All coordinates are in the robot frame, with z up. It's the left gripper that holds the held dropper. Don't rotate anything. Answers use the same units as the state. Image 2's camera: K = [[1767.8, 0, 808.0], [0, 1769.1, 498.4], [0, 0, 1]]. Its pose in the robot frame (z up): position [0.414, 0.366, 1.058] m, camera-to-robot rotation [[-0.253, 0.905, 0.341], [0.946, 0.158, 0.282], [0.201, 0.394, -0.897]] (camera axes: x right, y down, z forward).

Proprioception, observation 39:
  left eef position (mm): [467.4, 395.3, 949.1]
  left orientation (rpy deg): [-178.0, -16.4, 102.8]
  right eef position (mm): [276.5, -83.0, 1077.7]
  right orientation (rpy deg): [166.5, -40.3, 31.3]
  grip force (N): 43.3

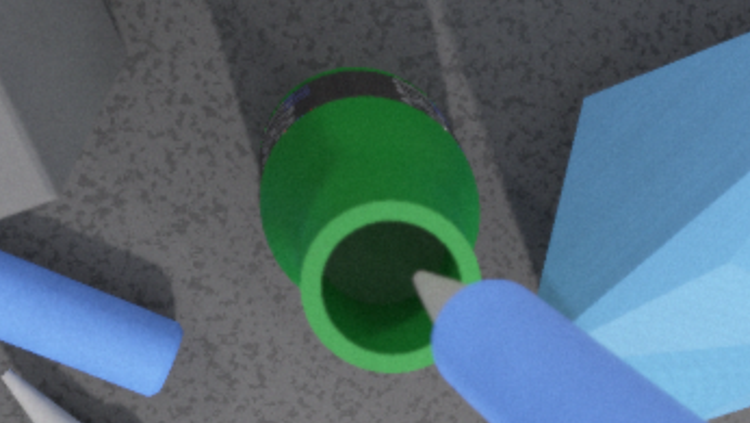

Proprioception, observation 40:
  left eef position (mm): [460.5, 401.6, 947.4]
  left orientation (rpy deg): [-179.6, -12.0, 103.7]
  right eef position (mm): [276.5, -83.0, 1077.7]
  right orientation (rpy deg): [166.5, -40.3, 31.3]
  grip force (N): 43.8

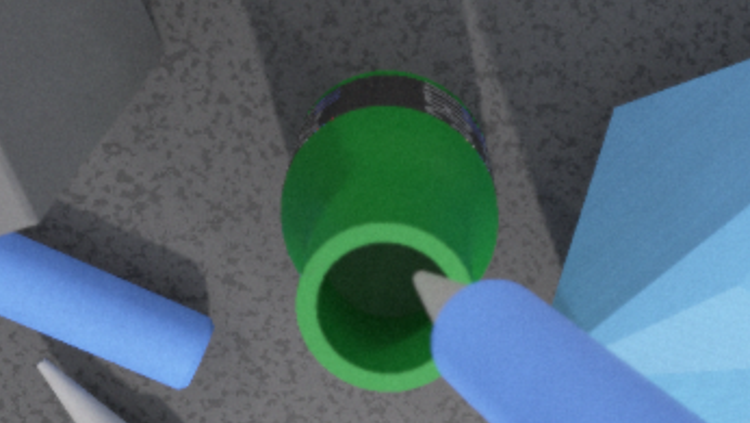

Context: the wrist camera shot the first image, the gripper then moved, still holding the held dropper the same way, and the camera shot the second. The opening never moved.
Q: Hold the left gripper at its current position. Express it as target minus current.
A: [0.0, 0.0, 0.0]
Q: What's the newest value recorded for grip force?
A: 43.8 N
